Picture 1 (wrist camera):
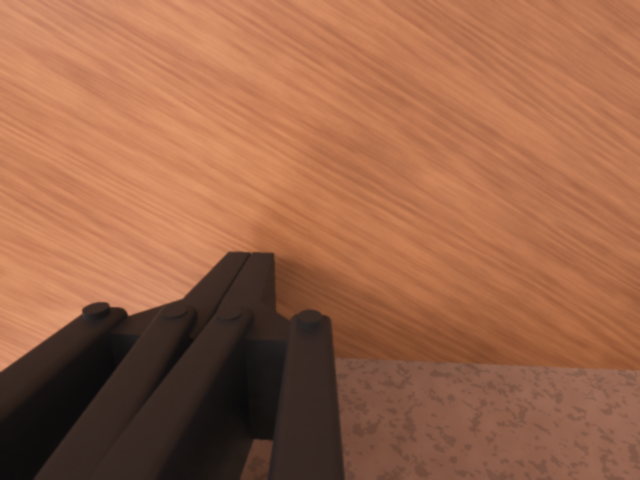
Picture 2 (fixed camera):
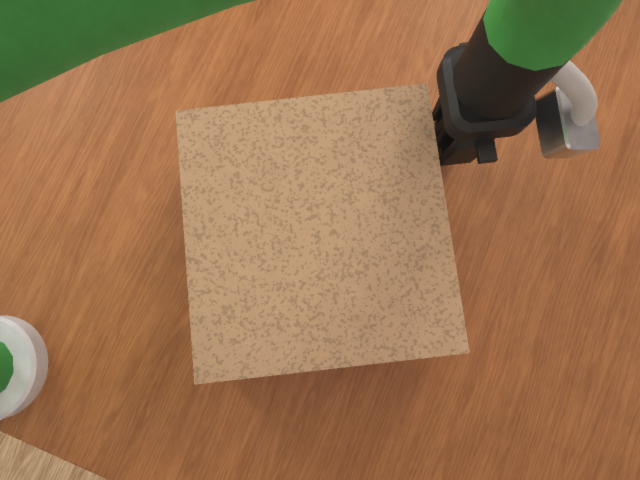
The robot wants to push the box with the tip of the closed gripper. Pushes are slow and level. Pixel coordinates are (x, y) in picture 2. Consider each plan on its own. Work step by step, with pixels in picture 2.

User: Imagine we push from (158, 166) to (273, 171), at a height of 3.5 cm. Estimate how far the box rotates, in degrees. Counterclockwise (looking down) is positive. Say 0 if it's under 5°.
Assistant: Center of mass: (317, 236)
Looking along the push, its line passes 5.7 cm left of the center of mass.
Pushing on the left turns it clockwise.
Answer: -15

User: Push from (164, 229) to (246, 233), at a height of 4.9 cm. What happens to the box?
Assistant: Center of mass: (317, 236)
The line of the push goes through the center of mass.
That leaves almost no lever to turn it.
Answer: It slides along with almost no turn.

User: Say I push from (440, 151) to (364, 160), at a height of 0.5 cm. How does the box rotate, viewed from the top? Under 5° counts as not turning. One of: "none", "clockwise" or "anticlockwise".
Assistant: Center of mass: (317, 236)
Looking along the push, its line passes 7.3 cm right of the center of mass.
Pushing on the right turns it counterclockwise.
Answer: anticlockwise

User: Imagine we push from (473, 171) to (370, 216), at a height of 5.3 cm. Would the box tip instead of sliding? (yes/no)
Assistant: Center of mass: (317, 236)
The push is 5.3 cm up, and the edge of the base is 10.3 cm past the center of mass.
Tipping takes table friction over about 1.9, and most tables have less.
Answer: no

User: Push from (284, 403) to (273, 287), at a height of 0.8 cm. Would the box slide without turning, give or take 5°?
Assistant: Center of mass: (317, 236)
Looking along the push, its line passes 4.4 cm left of the center of mass.
Pushing on the left turns it clockwise.
Answer: No
